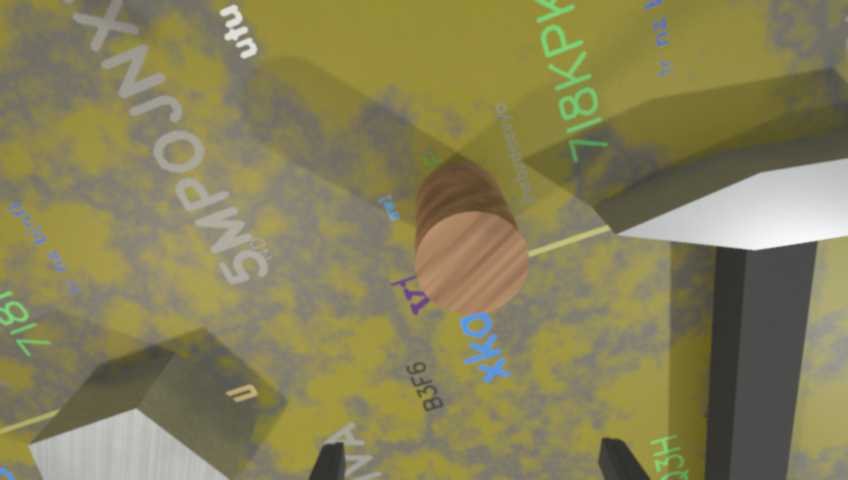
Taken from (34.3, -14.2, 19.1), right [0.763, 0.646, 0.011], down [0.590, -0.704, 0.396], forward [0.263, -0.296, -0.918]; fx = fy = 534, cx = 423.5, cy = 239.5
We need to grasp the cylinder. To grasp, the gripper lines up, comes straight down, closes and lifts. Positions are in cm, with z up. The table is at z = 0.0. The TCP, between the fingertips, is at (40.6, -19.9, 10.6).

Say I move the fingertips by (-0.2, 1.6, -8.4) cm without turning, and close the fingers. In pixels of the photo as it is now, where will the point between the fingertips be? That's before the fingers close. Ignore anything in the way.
(476, 237)

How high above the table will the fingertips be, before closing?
2.3 cm

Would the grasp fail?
No

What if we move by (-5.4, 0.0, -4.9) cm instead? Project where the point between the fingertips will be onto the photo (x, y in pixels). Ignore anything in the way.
(305, 213)

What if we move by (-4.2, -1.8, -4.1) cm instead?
(299, 297)

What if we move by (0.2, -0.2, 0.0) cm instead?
(473, 460)

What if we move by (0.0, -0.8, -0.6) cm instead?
(444, 452)

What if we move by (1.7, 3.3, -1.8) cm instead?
(617, 342)
